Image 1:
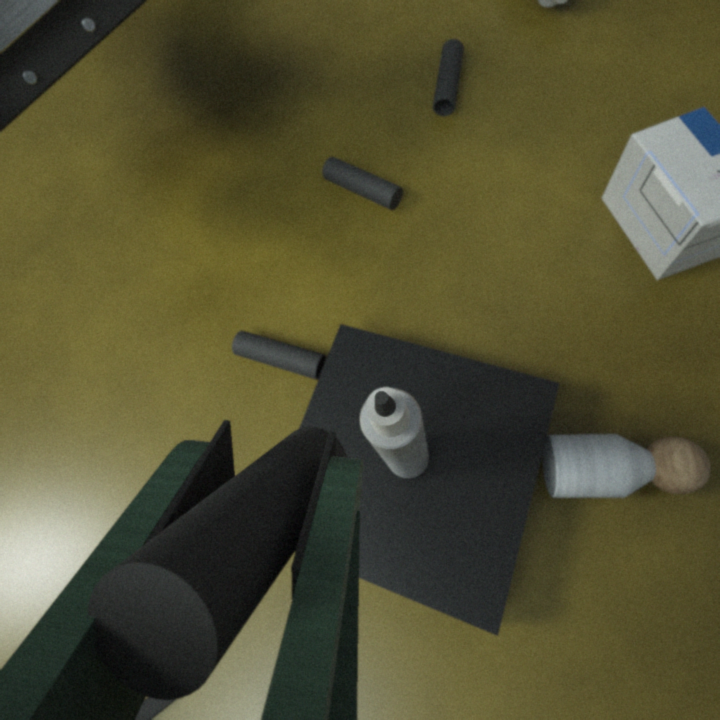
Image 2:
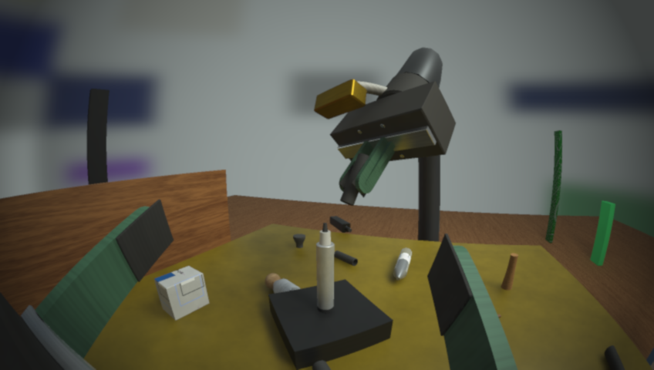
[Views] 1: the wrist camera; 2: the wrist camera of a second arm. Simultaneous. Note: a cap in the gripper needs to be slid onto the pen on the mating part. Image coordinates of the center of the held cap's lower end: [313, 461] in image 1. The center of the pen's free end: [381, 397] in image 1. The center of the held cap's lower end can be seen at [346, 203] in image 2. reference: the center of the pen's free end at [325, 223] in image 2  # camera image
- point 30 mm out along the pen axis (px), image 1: [362, 355]
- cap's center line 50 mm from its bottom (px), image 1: [161, 620]
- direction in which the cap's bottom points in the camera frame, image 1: [0.22, -0.12, 0.97]
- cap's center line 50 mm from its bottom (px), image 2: [364, 158]
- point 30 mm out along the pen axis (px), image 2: [324, 193]
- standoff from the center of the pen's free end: 0.0191 m
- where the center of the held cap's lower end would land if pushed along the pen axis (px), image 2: [346, 221]
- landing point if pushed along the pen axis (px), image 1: [333, 472]
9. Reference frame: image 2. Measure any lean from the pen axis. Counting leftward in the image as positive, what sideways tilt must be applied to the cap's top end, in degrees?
21.5°
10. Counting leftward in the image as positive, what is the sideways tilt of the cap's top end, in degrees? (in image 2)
-21.5°
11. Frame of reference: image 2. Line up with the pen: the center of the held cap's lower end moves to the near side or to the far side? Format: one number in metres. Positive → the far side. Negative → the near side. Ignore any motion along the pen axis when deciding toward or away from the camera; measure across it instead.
-0.0049
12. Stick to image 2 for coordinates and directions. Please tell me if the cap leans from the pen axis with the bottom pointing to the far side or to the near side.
near side
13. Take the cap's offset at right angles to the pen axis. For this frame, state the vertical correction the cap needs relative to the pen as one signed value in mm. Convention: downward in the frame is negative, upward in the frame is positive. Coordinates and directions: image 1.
+18.3 mm
